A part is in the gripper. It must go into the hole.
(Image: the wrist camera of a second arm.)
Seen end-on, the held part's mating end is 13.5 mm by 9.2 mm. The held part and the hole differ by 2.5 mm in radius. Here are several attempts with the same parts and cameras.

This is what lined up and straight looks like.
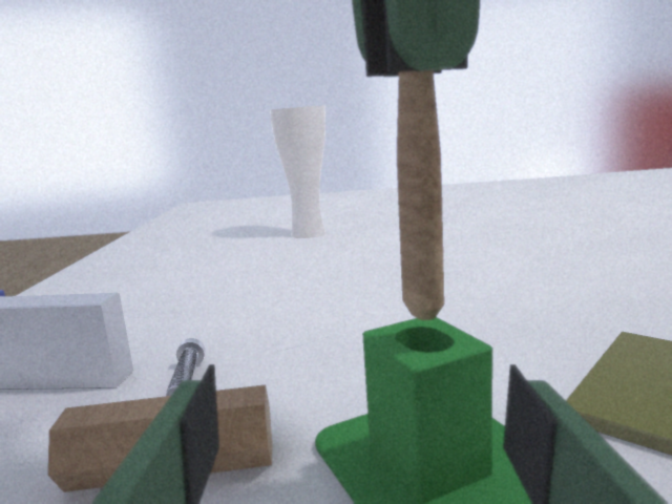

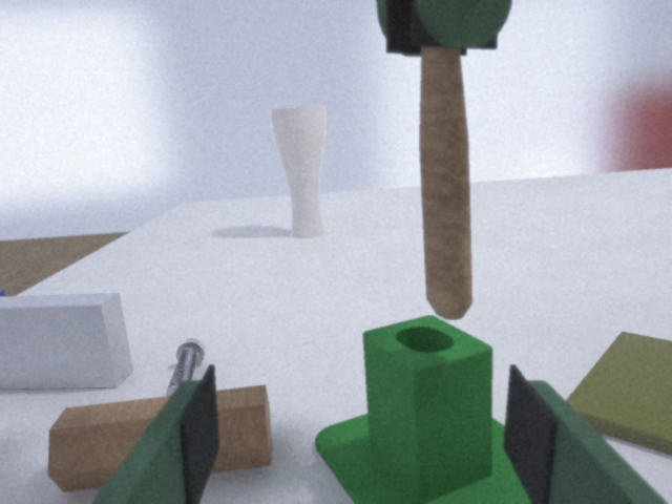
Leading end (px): (449, 314)
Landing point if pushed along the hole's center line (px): (450, 353)

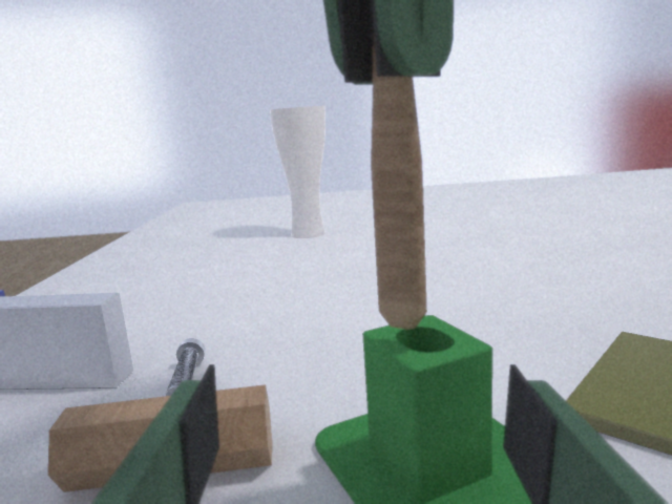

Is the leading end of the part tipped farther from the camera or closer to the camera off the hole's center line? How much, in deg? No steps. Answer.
0°
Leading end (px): (403, 324)
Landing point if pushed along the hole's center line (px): (403, 344)

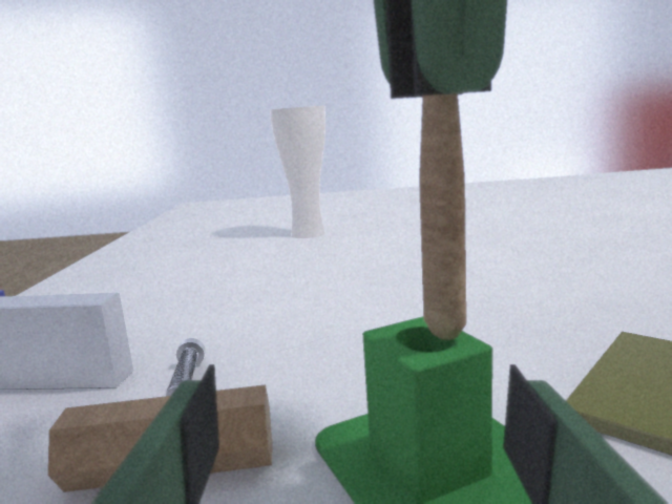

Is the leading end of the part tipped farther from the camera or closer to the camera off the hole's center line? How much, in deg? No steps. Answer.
0°
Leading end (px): (444, 333)
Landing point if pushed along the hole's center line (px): (445, 338)

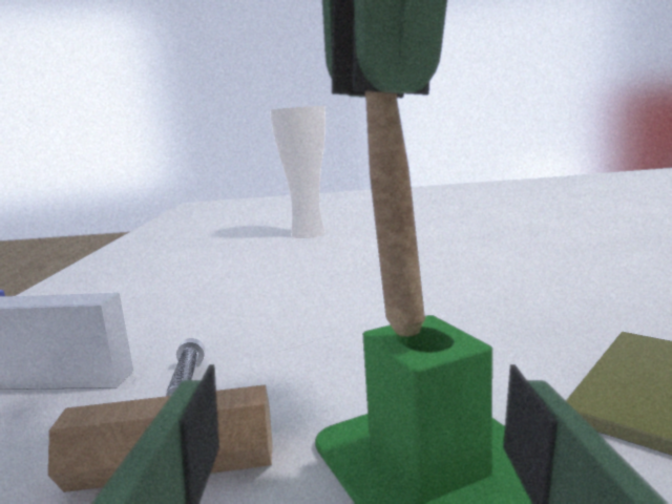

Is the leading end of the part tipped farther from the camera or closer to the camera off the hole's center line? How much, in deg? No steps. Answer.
7° closer
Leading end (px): (406, 331)
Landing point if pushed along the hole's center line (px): (407, 343)
